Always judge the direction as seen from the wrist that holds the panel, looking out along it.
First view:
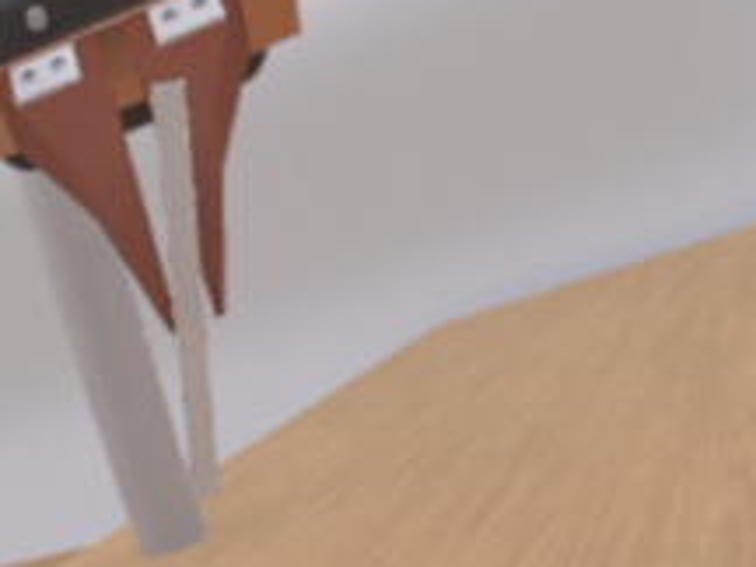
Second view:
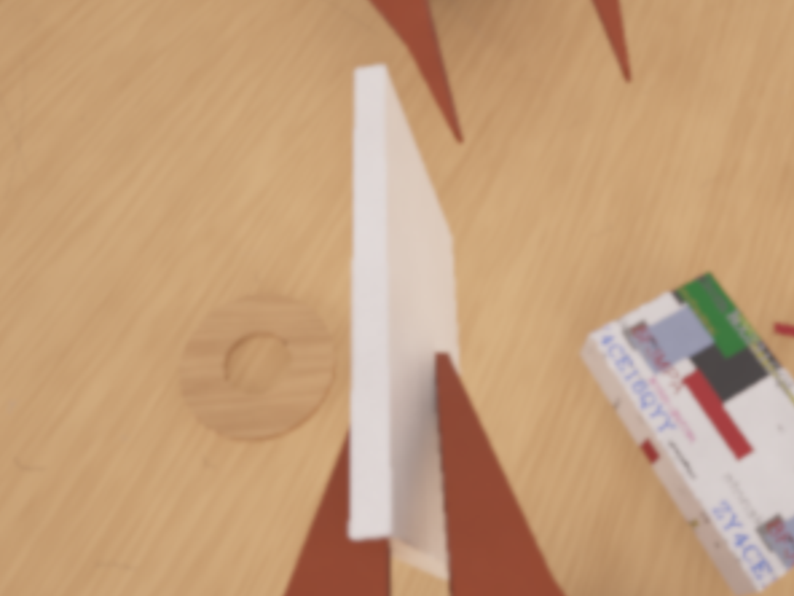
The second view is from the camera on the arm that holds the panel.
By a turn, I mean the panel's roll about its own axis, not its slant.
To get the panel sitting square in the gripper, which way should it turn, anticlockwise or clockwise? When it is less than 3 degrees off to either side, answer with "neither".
Clockwise
